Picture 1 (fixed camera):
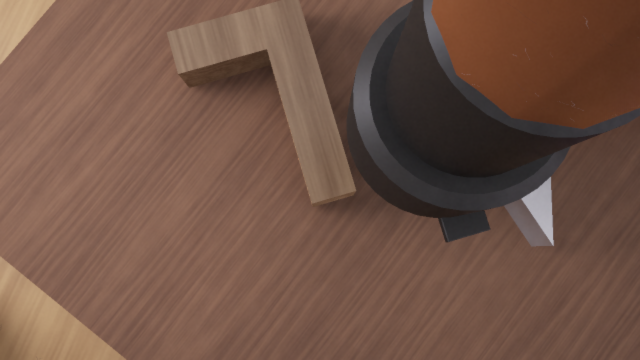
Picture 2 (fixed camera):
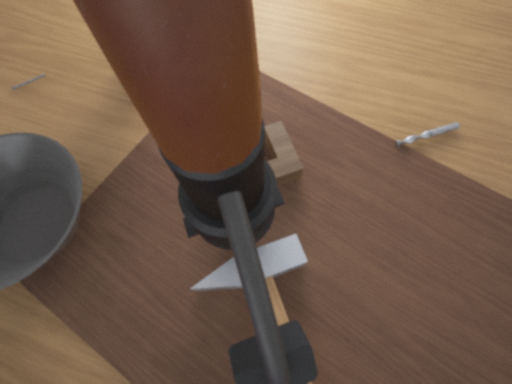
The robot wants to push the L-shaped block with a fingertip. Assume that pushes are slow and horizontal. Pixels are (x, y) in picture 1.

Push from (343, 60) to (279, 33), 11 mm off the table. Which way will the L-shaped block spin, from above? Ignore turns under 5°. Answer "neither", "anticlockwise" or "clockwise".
anticlockwise
